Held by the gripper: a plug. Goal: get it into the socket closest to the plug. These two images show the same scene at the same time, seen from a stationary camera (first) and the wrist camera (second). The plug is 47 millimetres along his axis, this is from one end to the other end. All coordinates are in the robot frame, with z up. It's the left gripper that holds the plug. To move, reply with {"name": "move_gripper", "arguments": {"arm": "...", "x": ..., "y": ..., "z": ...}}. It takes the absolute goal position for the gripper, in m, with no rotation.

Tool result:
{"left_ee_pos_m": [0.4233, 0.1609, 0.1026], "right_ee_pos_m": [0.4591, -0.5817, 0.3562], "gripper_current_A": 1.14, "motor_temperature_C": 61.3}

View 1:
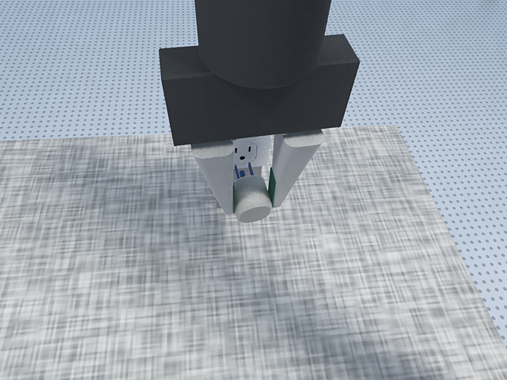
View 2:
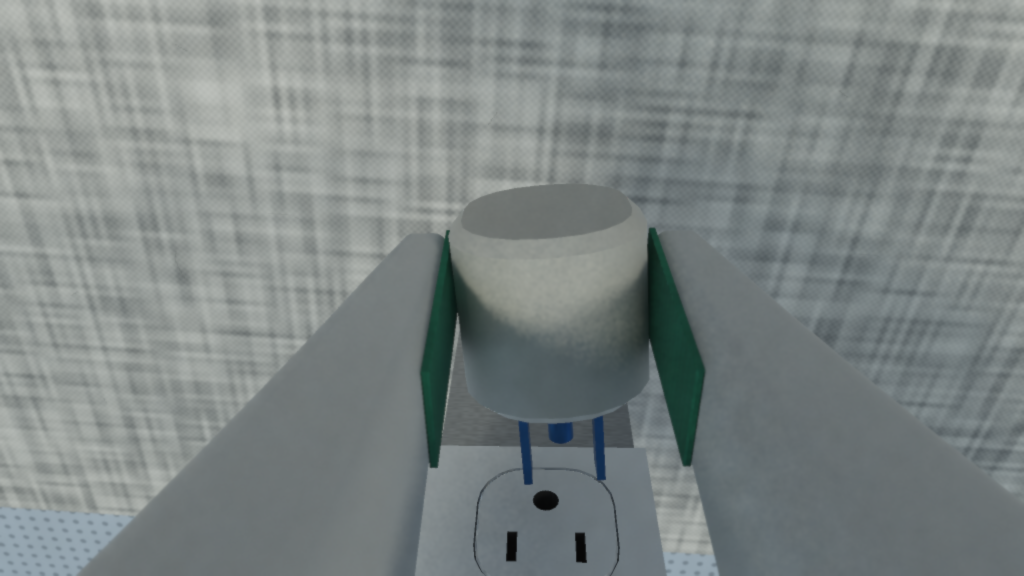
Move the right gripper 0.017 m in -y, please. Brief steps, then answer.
Now at [0.4591, -0.5817, 0.3562]
Move by [0.0000, -0.0170, 0.0000]
x: 0.4591 + 0.0000 = 0.4591
y: -0.5817 - 0.0170 = -0.5987
z: 0.3562 + 0.0000 = 0.3562
Answer: {"name": "move_gripper", "arguments": {"arm": "right", "x": 0.4591, "y": -0.5987, "z": 0.3562}}
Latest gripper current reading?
1.14 A
